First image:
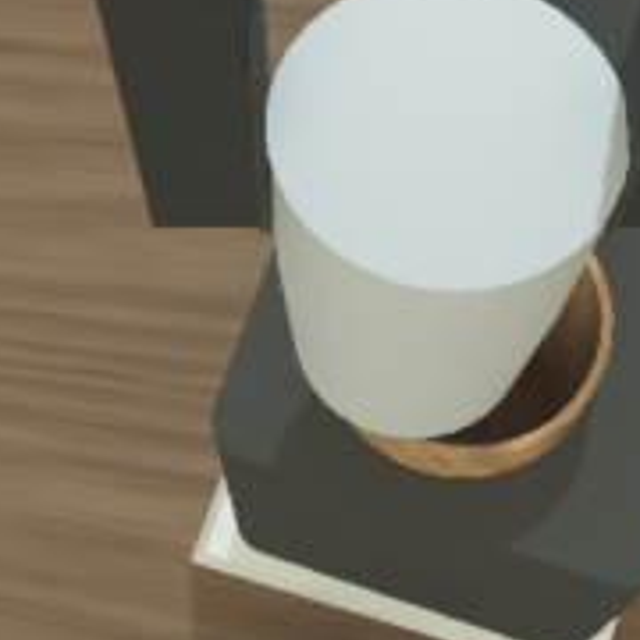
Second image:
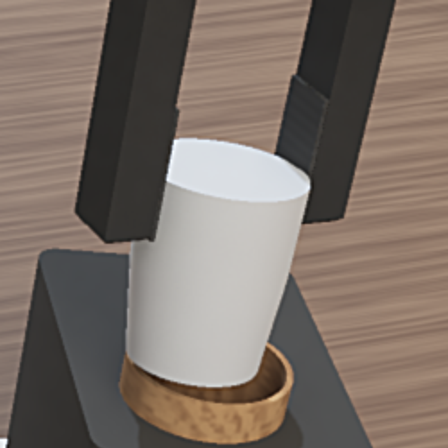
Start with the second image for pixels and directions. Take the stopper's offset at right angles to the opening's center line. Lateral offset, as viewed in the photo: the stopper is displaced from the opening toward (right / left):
Left

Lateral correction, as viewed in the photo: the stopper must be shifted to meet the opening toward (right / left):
Right

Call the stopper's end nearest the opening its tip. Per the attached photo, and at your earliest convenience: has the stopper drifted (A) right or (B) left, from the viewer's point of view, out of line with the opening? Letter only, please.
B

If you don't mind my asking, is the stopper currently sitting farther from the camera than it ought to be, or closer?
closer

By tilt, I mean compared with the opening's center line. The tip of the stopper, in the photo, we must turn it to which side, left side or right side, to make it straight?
left

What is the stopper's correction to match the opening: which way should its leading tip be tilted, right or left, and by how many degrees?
Left, 2 degrees

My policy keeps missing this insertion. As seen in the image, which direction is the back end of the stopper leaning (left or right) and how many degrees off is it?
Left, 2 degrees

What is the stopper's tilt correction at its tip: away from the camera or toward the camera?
The tip needs 6° away from the camera.

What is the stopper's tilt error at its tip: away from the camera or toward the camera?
The tip is off by 6° toward the camera.
